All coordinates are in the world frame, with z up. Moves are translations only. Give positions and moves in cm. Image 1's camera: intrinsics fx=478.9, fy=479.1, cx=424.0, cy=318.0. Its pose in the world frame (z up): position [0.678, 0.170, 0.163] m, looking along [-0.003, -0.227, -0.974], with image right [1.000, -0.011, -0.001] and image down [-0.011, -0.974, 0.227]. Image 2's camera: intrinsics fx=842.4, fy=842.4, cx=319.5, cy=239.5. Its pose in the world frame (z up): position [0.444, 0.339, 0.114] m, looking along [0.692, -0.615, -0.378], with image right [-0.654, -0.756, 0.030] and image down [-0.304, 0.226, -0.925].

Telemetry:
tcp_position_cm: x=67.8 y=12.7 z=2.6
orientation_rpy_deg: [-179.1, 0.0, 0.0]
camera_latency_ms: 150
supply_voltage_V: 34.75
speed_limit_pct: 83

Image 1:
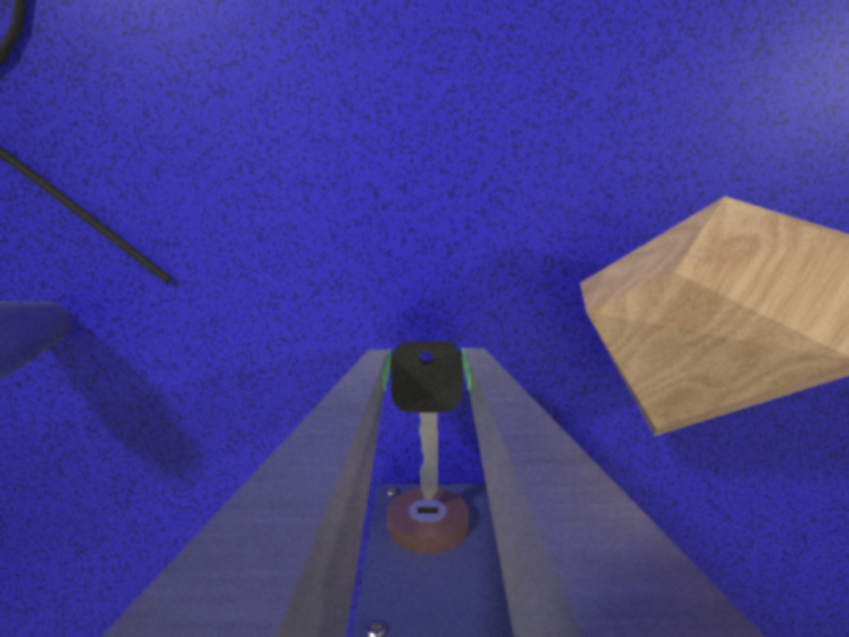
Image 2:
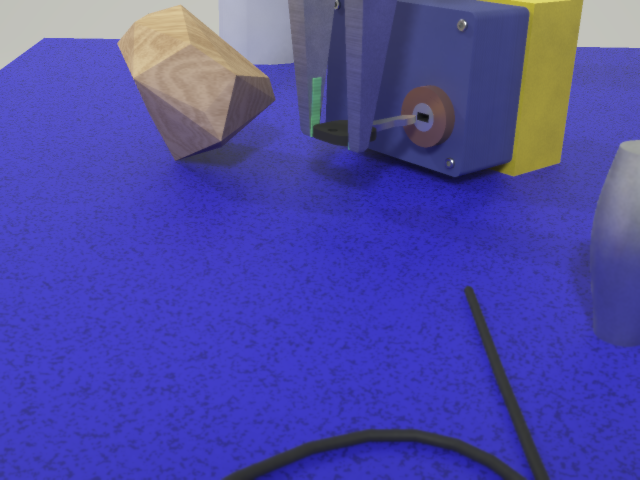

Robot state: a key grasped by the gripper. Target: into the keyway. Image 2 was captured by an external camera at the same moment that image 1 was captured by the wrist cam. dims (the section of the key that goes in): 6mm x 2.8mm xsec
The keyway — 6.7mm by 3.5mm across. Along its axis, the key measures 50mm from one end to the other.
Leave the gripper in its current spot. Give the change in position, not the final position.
x=0.0 y=0.0 z=0.0
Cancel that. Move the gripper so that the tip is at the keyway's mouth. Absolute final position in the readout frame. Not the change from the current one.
x=67.8 y=12.2 z=2.6
